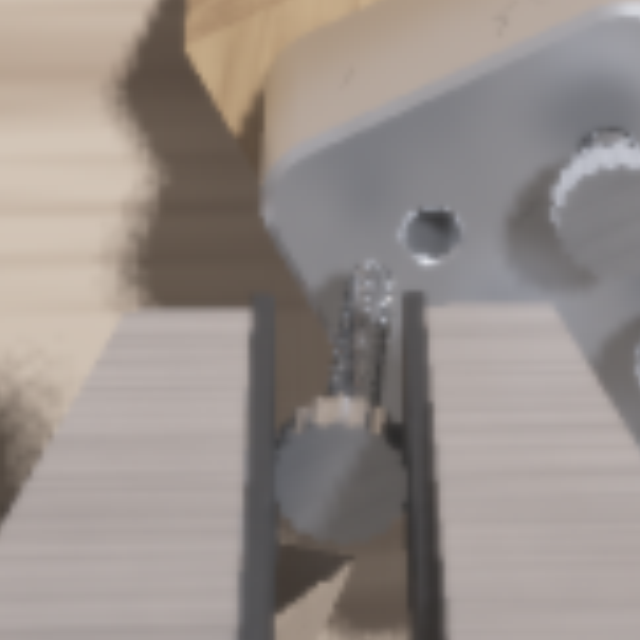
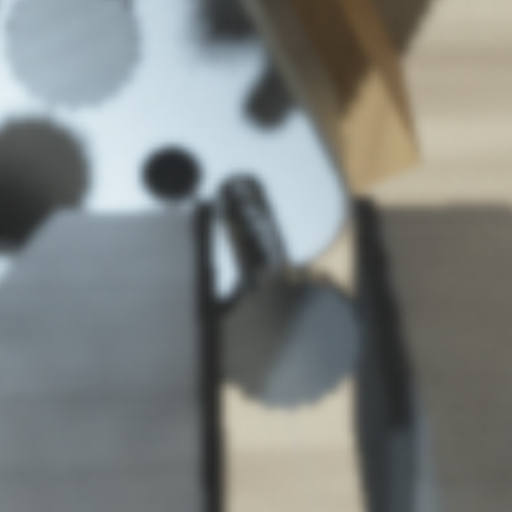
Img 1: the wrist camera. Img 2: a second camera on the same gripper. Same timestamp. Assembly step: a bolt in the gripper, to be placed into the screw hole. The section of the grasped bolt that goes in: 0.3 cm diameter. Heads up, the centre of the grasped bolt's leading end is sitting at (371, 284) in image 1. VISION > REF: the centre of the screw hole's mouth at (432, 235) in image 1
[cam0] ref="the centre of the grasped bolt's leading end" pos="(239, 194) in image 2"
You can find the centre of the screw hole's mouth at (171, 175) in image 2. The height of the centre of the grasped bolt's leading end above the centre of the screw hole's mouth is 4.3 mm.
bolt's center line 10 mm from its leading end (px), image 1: (355, 384)
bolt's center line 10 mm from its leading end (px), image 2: (264, 270)
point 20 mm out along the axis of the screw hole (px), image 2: (172, 329)
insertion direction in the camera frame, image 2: [-0.04, -0.41, 0.91]
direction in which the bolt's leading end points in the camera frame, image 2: [-0.15, -0.42, 0.90]
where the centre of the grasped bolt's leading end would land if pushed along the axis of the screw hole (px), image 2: (237, 164)
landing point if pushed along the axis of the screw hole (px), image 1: (370, 244)
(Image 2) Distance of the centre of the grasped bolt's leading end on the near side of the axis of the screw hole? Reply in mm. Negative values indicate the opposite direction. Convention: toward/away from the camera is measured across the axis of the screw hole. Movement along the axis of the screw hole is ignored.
0.5
